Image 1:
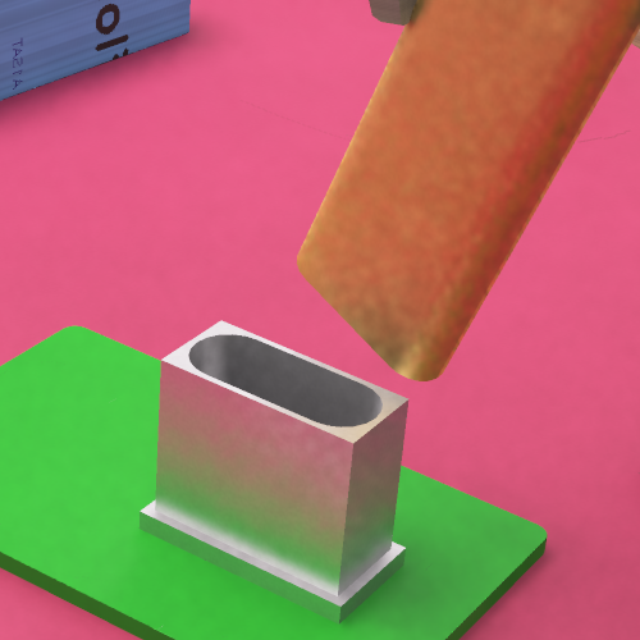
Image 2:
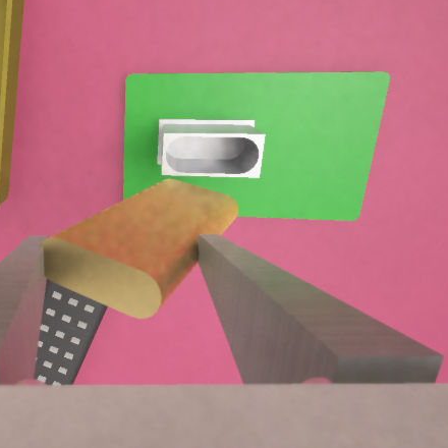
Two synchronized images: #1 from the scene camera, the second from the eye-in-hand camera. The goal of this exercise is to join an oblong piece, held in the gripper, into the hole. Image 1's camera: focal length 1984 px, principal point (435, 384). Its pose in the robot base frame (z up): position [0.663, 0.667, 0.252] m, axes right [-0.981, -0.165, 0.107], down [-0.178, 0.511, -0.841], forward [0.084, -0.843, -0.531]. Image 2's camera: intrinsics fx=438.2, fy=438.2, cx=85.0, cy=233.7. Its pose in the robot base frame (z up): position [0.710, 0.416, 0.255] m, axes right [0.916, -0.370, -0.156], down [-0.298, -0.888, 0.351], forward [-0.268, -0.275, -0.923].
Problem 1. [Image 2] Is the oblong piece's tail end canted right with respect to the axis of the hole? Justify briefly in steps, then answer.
Leading end at (195, 201)
50 mm back along its center line: (152, 233)
If it were straight, that would be at (207, 245)
The difference has a component of 54.8 px left
At about 3.18 px/mm, that's 54.8 / 3.18 = 17.2 mm
Its tail end leans asin(17.2 / 50) = 20° that way, so its leading end points right
Final answer: No
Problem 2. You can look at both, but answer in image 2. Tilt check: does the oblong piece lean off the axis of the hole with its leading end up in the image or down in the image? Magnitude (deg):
2 degrees down
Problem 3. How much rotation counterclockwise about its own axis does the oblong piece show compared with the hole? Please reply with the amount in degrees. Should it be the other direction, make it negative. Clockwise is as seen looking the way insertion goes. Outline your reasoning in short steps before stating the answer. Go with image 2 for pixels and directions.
Across its leading end, its midline runs from (157, 189) to (237, 213)
Matched to the hole, that would run from (156, 196) to (238, 206)
So it's rolled about 10° clockwise
Final answer: -10
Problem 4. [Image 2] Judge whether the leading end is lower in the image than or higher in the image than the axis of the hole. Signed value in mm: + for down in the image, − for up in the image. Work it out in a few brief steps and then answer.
Leading end at (195, 201), hole at (211, 155)
Gap along the axis ≈ 8.3 mm
Pushed straight in, it lands at (194, 195)
Its miss has a component of 41.0 px down in the image
Scale that way ≈ 2.29 px/mm
Offset = 41.0 / 2.29 = 17.9 mm
Final answer: 17.9
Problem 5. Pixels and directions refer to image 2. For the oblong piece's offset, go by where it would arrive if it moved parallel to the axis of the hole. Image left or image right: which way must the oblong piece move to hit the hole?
Image right
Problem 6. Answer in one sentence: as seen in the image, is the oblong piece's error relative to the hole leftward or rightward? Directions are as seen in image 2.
Its error is leftward.
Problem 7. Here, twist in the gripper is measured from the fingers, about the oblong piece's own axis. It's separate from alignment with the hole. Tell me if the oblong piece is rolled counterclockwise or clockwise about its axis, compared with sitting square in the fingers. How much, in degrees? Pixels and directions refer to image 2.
11 degrees clockwise
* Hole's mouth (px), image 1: (284, 379)
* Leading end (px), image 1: (370, 311)
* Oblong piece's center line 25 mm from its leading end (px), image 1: (421, 213)
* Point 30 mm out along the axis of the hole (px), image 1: (296, 229)
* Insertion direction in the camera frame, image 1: [-0.11, 0.84, 0.53]
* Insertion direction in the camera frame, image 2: [0.16, -0.35, 0.92]
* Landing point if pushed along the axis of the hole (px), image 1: (366, 350)
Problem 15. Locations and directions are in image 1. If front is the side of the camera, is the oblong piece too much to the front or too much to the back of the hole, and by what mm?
Too much to the back, 12.3 mm.
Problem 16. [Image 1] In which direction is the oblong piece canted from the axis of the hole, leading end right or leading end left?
Left
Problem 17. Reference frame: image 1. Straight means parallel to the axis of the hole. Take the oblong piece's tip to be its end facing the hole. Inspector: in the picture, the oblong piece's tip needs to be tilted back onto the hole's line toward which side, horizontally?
Right
